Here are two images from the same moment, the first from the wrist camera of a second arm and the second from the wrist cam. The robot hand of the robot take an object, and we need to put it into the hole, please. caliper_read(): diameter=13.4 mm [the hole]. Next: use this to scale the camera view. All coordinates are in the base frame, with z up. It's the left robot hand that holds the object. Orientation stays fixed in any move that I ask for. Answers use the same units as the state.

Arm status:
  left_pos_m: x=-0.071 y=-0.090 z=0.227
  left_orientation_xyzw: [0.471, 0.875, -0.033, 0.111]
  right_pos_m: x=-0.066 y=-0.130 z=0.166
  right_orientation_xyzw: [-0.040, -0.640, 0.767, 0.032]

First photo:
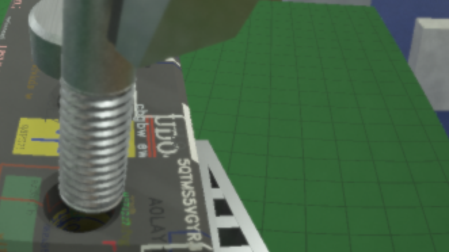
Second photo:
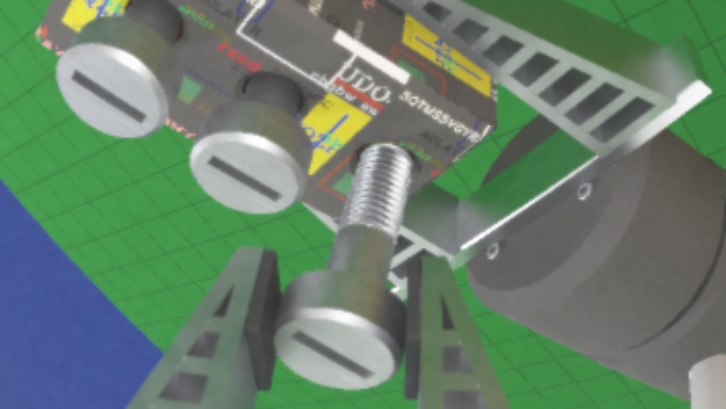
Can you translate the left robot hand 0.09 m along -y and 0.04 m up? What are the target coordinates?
x=-0.071 y=-0.180 z=0.267
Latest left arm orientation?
[0.471, 0.875, -0.033, 0.111]
